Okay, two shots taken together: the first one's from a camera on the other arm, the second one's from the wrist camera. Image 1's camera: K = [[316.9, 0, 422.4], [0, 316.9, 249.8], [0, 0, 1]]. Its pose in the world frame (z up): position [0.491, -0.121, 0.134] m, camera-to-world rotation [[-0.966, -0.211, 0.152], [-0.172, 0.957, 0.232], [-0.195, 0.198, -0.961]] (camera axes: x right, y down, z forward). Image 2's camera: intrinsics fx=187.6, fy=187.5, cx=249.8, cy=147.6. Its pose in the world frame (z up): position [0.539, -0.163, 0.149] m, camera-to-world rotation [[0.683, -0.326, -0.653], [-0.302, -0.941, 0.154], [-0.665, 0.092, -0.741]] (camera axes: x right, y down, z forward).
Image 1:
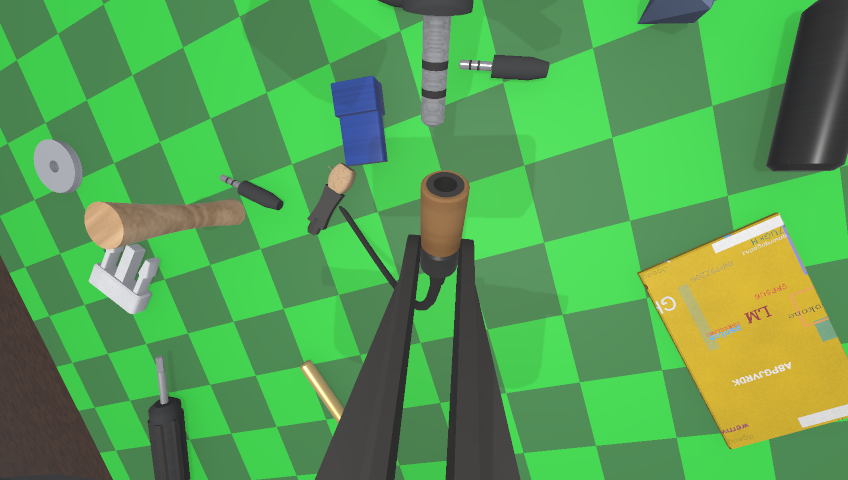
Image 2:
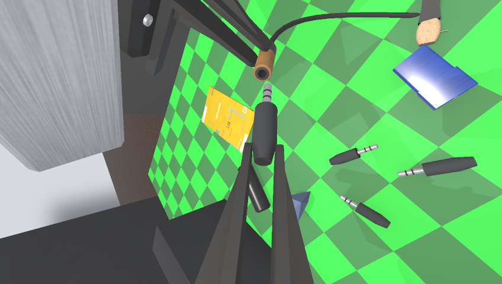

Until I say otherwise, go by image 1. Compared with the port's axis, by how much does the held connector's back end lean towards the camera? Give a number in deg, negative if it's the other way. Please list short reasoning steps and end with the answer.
Tip at [432, 123]
10 mm back along its center line: [435, 47]
If it were straight, that would be at [435, 50]
The difference has a component of 3.4 px away from the camera
At about 3.03 px/mm, that's 3.4 / 3.03 = 1.1 mm
Its back end leans asin(1.1 / 10) = 6° that way, so its tip points towards the camera
Answer: -6
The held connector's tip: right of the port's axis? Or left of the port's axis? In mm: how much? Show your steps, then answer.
Tip at [432, 123], port at [445, 184]
Gap along the axis ≈ 9.5 mm
Pushed straight in, it lands at [430, 173]
Its miss has a component of 15.5 px left
Scale that way ≈ 5.77 px/mm
Offset = 15.5 / 5.77 = 2.7 mm
Answer: Left, 2.7 mm
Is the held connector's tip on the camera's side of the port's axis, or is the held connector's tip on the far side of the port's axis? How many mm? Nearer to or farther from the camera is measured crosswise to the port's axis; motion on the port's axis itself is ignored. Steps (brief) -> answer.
Image 1: tip at [432, 123], port at [445, 184]
Image 2: tip at [267, 85], port at [262, 73]
Let g be the gap along the axis, d the offset away from image 1's camera, and s the offset to the right in image 1
s ≈ -2.7 mm
In image 1 it looks 8.9 mm out along the axis: 0.77 g + 0.64 d + 0.02 s = 8.9
In image 2 it looks 3.5 mm across the axis (right is positive): 0.92 d - 0.38 s = 3.5
Solving: g = 9.4 mm, d = 2.7 mm
Answer: Far side, 2.7 mm
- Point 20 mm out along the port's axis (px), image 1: [456, 55]
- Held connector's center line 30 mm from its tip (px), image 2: [263, 144]
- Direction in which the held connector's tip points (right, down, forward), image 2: [0.09, -0.84, 0.54]
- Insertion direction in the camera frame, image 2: [0.18, -0.79, 0.59]
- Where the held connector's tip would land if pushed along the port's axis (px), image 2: [270, 73]
